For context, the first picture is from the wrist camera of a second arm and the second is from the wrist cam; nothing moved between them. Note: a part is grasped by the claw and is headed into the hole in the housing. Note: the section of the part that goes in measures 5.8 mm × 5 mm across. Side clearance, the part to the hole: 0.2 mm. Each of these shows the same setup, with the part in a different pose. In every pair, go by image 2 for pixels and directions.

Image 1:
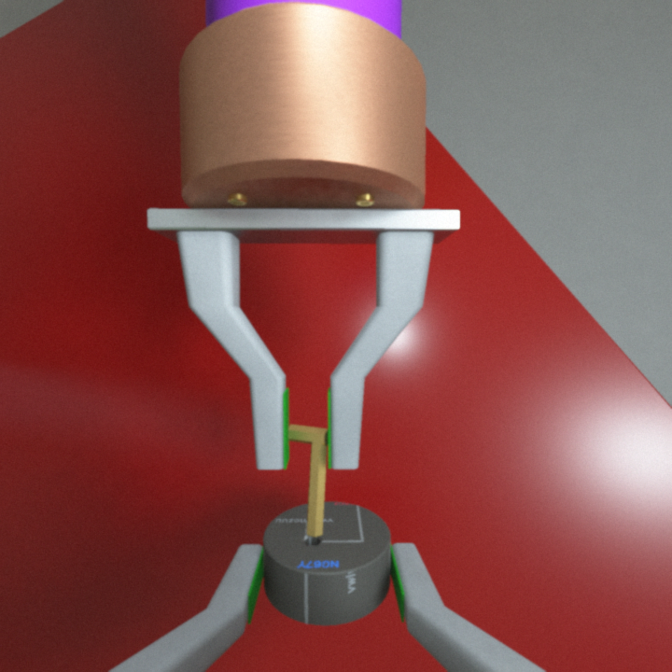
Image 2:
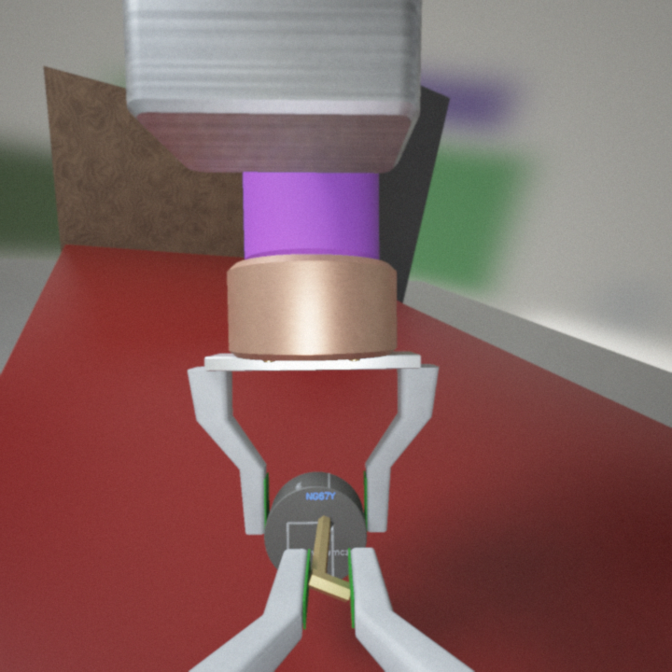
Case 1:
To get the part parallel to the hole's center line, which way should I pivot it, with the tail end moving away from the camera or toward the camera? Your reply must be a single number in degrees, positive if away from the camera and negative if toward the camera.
-5.9

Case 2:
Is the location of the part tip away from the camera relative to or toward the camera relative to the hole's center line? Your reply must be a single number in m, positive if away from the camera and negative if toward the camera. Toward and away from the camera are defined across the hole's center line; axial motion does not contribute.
-0.0041
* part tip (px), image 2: (324,521)

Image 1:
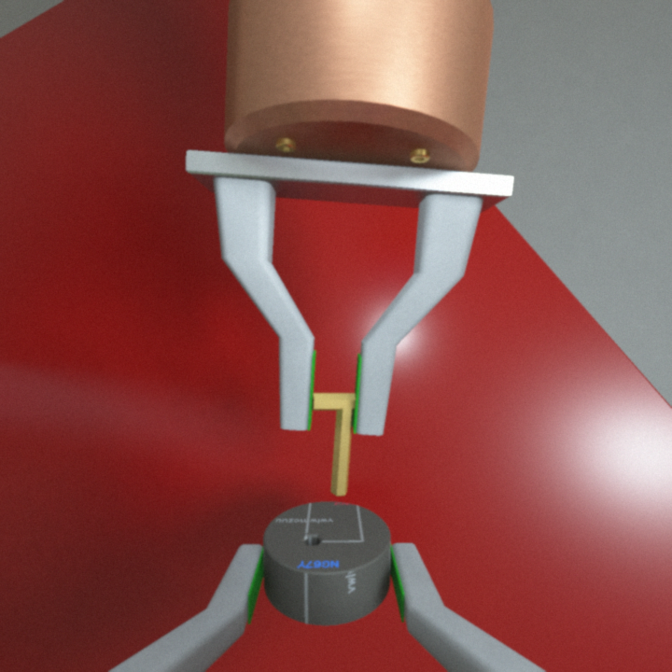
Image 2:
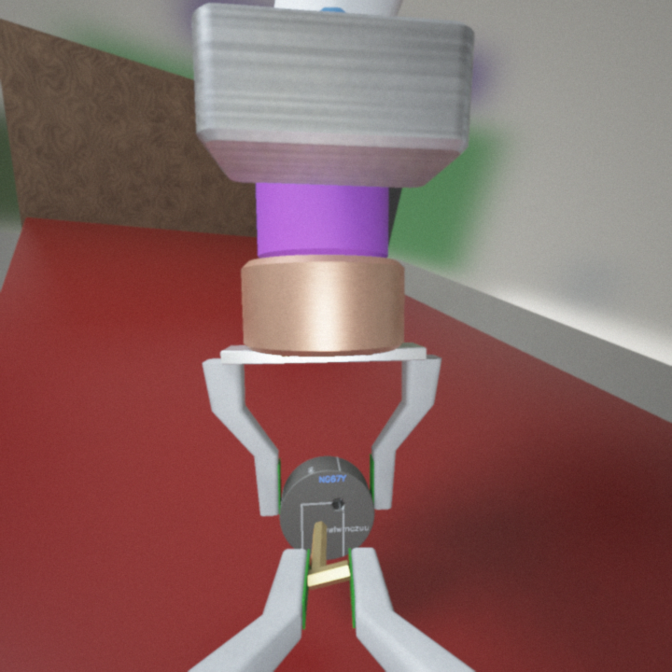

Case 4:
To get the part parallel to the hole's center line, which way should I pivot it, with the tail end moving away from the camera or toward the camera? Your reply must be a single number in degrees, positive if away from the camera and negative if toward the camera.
4.7

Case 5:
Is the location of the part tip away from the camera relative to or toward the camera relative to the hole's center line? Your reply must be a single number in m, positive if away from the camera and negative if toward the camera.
-0.0010
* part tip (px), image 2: (320,527)

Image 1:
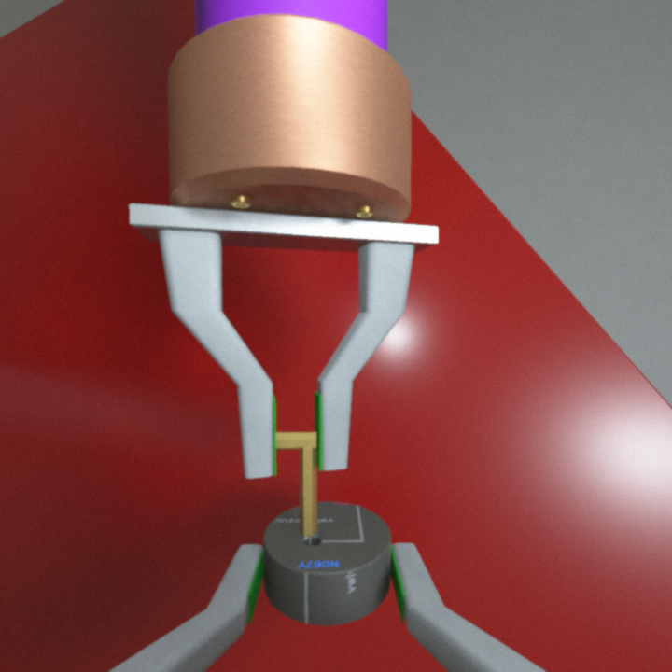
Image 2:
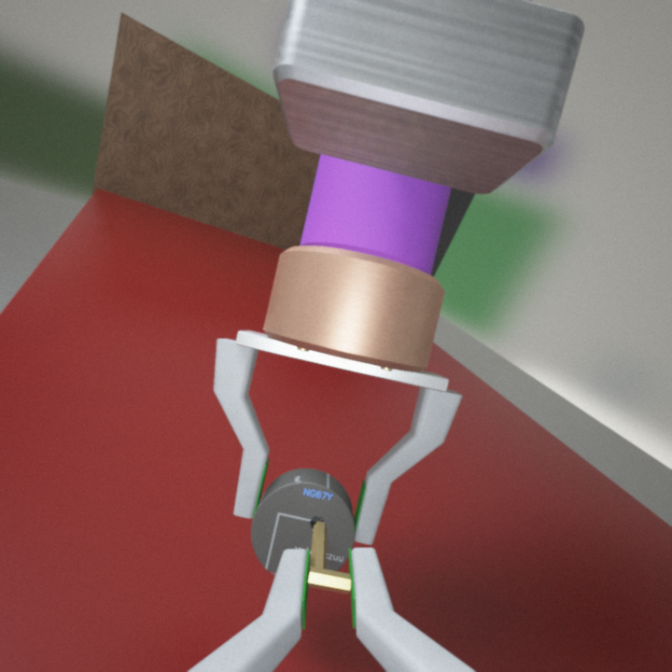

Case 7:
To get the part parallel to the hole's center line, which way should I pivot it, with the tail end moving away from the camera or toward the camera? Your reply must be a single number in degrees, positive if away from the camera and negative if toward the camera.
0.0

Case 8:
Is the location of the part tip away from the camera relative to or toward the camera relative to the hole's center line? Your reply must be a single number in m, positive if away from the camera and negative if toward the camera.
-0.0004
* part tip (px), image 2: (320,527)

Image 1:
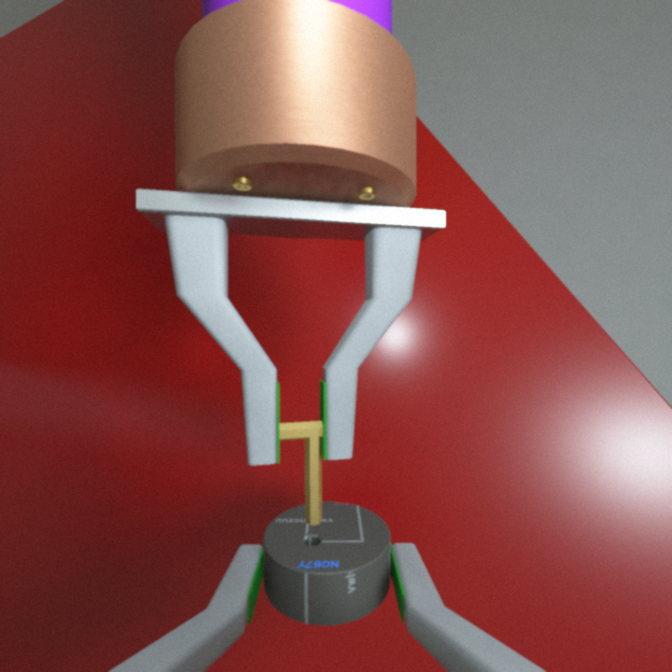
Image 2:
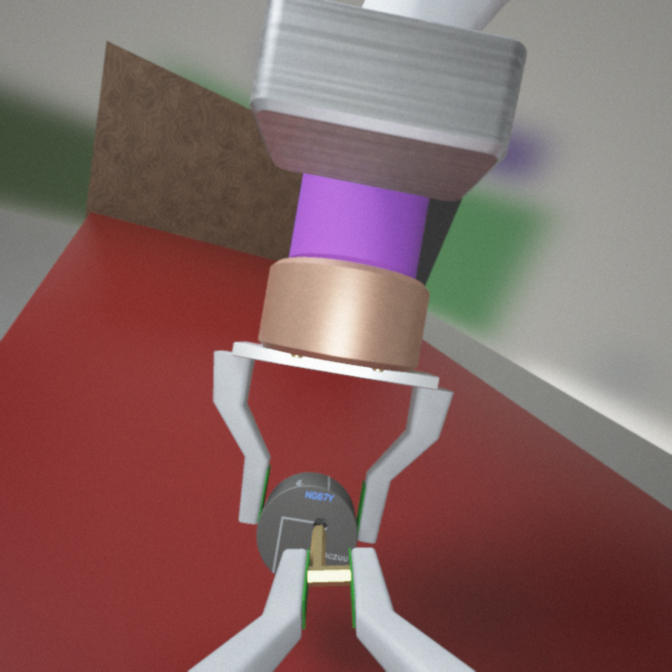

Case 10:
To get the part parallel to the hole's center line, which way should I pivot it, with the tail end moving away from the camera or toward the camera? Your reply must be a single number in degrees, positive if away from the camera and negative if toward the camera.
2.6

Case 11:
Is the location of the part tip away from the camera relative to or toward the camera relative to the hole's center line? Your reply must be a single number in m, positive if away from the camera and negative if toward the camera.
-0.0016
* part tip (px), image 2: (319,530)

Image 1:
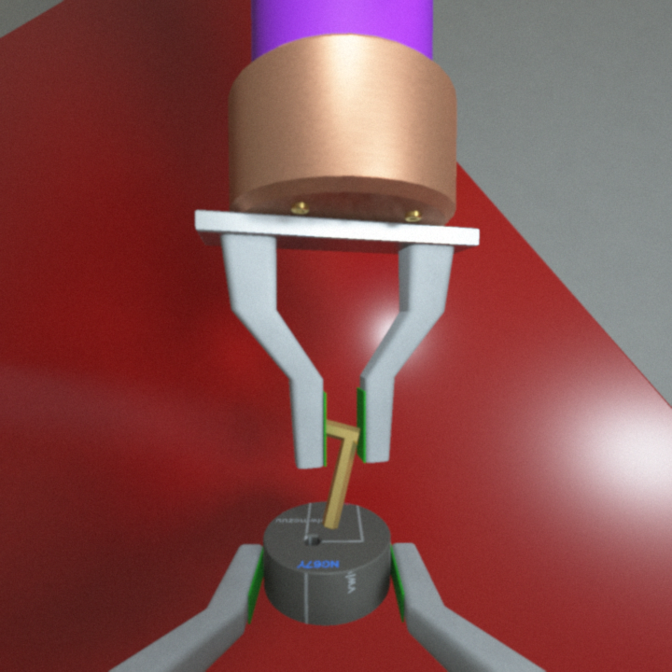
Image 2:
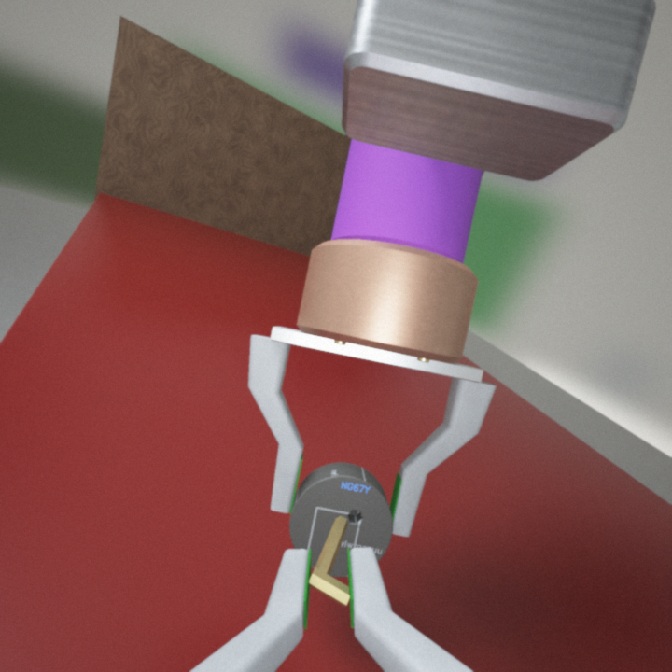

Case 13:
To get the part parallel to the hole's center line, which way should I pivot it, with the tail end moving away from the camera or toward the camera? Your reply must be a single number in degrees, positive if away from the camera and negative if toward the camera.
-6.0

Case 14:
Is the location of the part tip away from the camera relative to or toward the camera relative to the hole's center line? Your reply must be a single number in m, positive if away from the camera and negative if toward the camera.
-0.0010
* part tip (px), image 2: (342,521)
